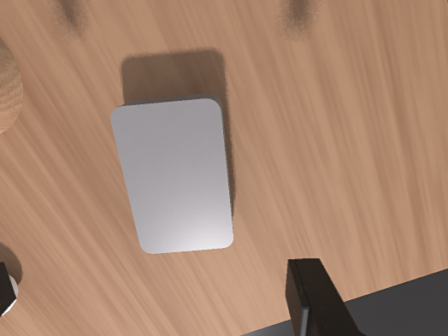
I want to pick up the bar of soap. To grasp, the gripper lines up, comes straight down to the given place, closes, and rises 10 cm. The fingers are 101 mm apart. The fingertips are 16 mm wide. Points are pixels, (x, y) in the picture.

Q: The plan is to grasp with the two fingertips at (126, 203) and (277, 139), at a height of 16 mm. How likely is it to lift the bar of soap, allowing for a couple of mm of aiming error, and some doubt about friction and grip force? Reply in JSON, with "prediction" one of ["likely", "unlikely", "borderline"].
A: {"prediction": "likely"}
